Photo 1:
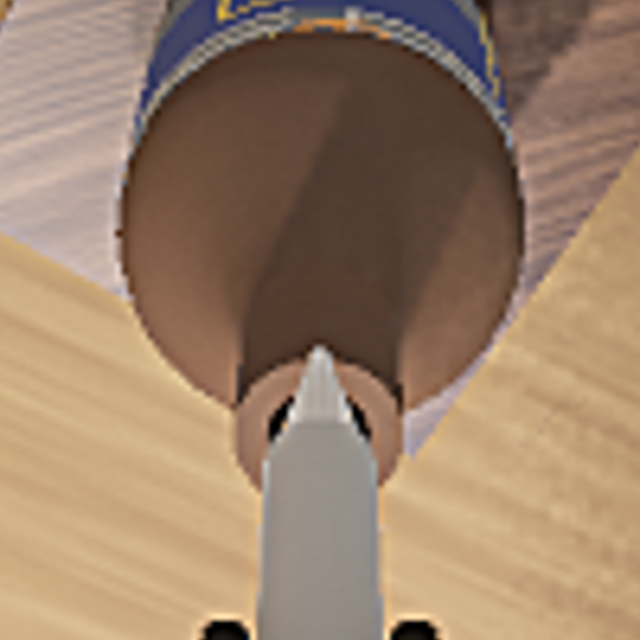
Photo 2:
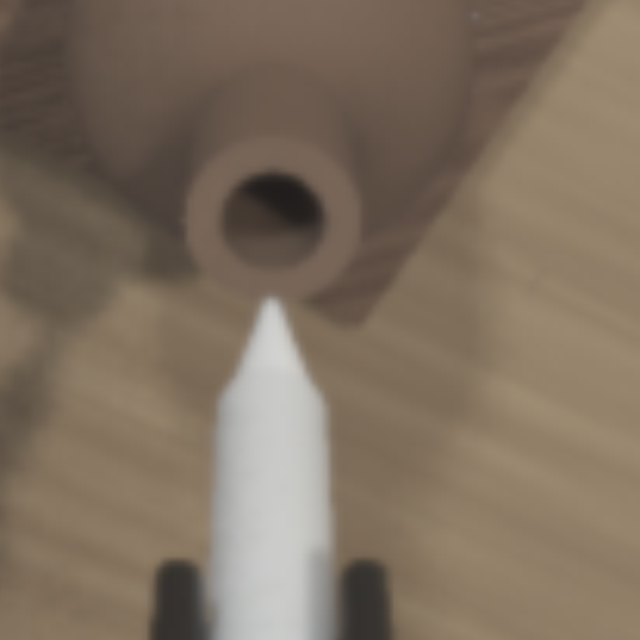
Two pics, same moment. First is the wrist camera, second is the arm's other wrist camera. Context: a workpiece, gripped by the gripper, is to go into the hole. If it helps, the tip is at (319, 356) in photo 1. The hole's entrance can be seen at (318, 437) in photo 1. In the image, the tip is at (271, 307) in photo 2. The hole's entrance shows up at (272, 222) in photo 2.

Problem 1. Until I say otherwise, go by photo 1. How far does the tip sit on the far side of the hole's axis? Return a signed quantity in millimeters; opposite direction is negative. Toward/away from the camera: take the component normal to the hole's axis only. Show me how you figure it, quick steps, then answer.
Photo 1: tip at (319, 356), hole at (318, 437)
Photo 2: tip at (271, 307), hole at (272, 222)
Let g be the gap along the axis, d the offset away from photo 1's camera, and s the offset to the right in photo 1
s ≈ 0.0 mm
In photo 1 it looks -7.3 mm out along the axis: 0.48 g + 0.88 d = -7.3
In photo 2 it looks 7.9 mm out along the axis: 0.37 g - 0.93 d - 0.03 s = 7.9
Solving: g = 0.2 mm, d = -8.4 mm
=> -8.4
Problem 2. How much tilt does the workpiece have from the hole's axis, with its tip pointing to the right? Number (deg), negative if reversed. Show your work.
Tip at (319, 356)
30 mm back along its center line: (319, 519)
If it were straight, that would be at (317, 526)
The difference has a component of 2.1 px to the right
At about 12.62 px/mm, that's 2.1 / 12.62 = 0.2 mm
Its tail end leans asin(0.2 / 30) = 0° that way
=> 0
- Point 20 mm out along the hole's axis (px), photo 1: (317, 549)
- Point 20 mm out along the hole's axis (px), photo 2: (274, 313)
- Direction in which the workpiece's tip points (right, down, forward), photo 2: [0.00, -0.54, 0.84]
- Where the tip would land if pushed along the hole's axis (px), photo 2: (271, 306)
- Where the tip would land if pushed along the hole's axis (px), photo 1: (319, 355)
